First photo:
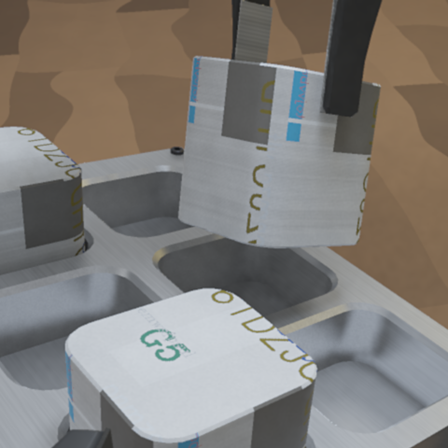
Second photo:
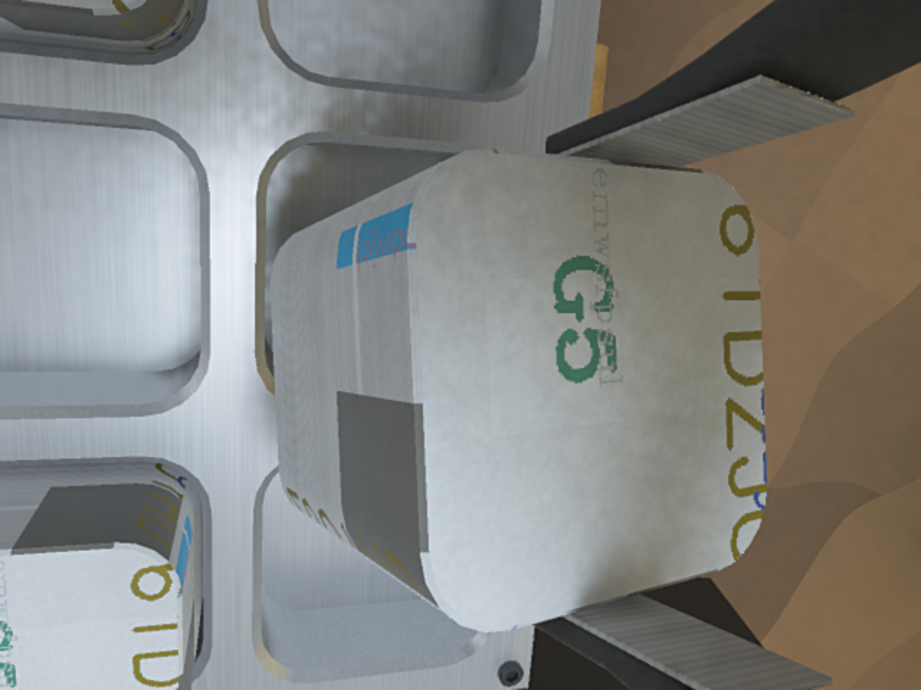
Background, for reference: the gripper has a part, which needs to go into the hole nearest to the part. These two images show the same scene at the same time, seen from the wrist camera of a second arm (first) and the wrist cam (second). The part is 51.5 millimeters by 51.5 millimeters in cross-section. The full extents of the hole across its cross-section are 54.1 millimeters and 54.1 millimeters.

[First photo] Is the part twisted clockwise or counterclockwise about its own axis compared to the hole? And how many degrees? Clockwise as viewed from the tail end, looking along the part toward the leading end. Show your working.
Across its leading end, its midline runs from (212, 232) to (319, 230)
Matched to the hole, that would run from (210, 232) to (320, 230)
So it's rolled about 1° counterclockwise
Answer: 1° counterclockwise
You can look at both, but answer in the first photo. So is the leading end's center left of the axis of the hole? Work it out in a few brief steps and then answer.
Leading end at (269, 231), hole at (246, 269)
Gap along the axis ≈ 22.8 mm
Pushed straight in, it lands at (264, 285)
Its miss has a component of 19.2 px right
Scale that way ≈ 2.68 px/mm
Offset = 19.2 / 2.68 = 7.2 mm
Answer: No
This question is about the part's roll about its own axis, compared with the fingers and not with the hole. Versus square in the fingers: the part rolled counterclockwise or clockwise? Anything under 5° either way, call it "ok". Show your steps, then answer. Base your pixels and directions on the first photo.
Across its leading end, its midline runs from (212, 232) to (319, 230)
Square in the fingers, that would run from (207, 230) to (324, 231)
So it's rolled about 7° counterclockwise
Answer: Counterclockwise
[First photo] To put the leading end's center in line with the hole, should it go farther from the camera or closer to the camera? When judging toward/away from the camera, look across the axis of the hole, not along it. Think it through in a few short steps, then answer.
The first photo: leading end at (269, 231), hole at (246, 269)
The second photo: leading end at (413, 367), hole at (398, 280)
Let g be the gap along the axis, d the offset away from the first photo's camera, and s the offset to the right in the first photo
s ≈ 7.2 mm
In the first photo it looks 14.1 mm out along the axis: 0.85 g + 0.52 d - 0.01 s = 14.1
In the second photo it looks 10.4 mm across the axis (down is positive): -1.0 d + 0.01 s = 10.4
Solving: g = 23.0 mm, d = -10.3 mm
Answer: Farther
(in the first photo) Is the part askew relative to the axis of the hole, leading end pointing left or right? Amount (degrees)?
1° left
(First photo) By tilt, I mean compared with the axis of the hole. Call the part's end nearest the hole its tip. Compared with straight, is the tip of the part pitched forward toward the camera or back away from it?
The tip is pitched forward toward the camera.
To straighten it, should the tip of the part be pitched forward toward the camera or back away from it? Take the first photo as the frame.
The tip should be pitched back away from the camera.
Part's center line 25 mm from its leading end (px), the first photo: (277, 161)
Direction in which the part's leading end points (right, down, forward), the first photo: [-0.15, 0.97, 0.21]
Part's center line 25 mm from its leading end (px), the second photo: (481, 371)
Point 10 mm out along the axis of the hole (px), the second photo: (408, 288)
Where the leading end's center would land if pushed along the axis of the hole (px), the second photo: (391, 338)
